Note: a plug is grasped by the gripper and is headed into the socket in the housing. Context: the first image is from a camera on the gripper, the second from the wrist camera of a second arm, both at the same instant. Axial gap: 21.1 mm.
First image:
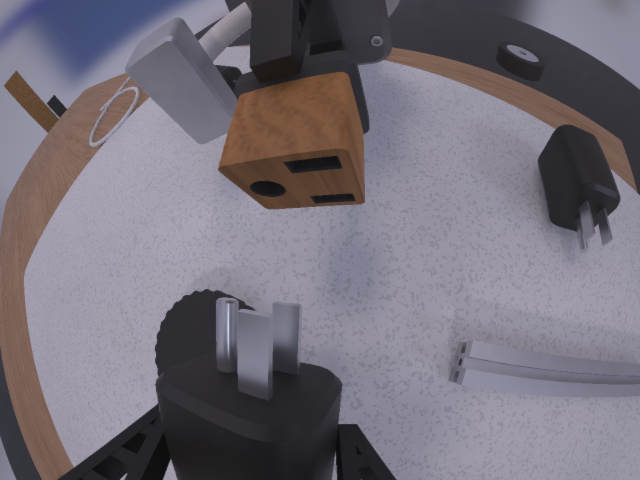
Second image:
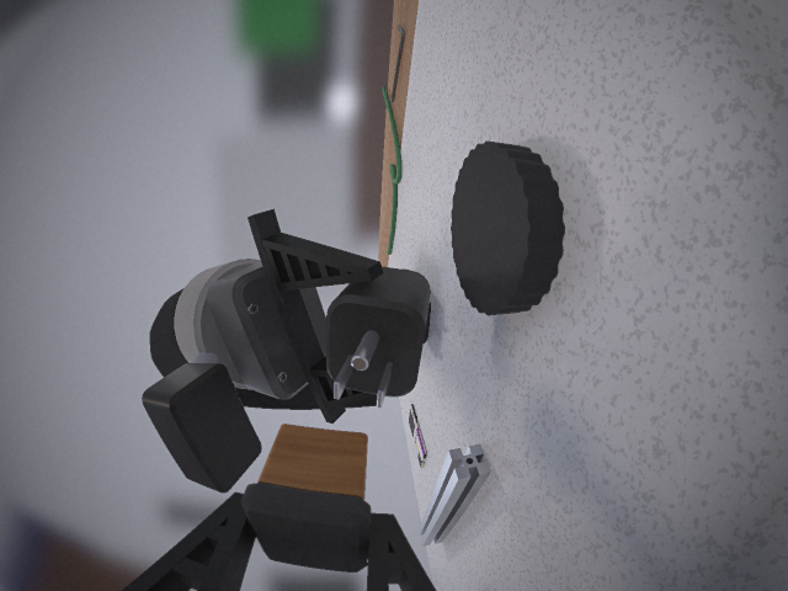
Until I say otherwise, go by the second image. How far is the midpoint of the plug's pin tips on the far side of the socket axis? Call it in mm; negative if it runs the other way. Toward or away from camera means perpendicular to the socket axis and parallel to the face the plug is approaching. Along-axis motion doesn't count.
-11

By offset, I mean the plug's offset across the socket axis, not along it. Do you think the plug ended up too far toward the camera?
Yes

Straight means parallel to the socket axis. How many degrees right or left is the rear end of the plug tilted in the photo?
9° right.

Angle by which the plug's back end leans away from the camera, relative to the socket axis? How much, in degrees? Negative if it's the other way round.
-4
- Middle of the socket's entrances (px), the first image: x=296, y=186
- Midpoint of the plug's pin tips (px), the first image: x=250, y=303
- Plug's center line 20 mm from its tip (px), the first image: x=250, y=392
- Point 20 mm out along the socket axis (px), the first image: x=286, y=300
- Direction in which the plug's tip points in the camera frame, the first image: [0.05, -0.99, 0.09]
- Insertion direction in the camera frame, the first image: [0.06, -0.97, 0.26]
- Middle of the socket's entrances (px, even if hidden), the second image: x=325, y=461
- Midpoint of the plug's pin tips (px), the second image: x=358, y=381
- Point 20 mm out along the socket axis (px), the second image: x=336, y=411
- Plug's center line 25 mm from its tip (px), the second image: x=376, y=340
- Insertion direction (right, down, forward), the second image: [0.01, 0.31, -0.95]
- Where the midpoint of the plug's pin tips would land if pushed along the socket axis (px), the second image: x=350, y=433
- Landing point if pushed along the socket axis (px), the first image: x=261, y=203

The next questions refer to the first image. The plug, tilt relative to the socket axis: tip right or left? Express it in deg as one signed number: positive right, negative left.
-2
